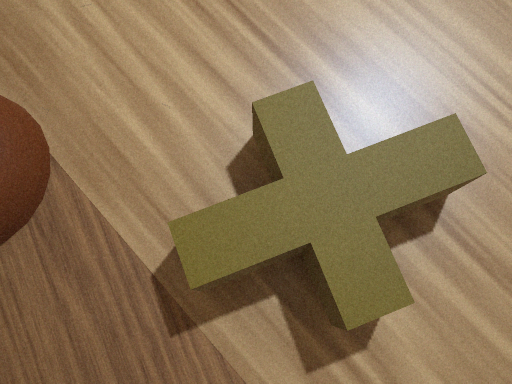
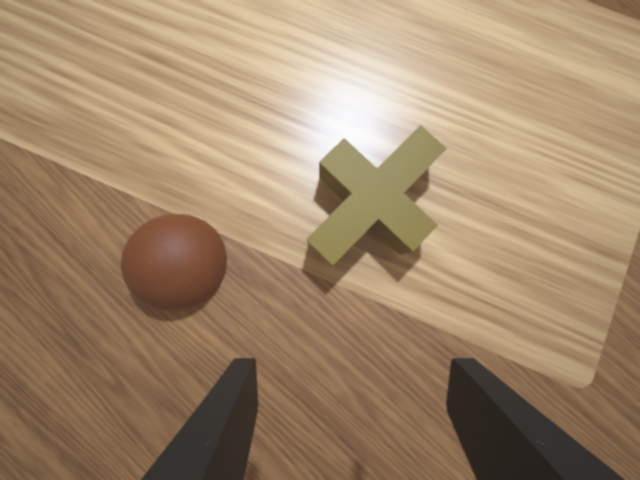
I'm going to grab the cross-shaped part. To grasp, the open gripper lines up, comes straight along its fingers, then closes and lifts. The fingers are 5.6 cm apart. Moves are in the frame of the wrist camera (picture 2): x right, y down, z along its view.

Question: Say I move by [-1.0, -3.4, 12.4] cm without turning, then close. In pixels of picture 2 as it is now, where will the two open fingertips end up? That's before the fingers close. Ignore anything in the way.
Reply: [279, 251] and [359, 251]

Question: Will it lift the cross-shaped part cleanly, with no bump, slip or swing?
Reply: No
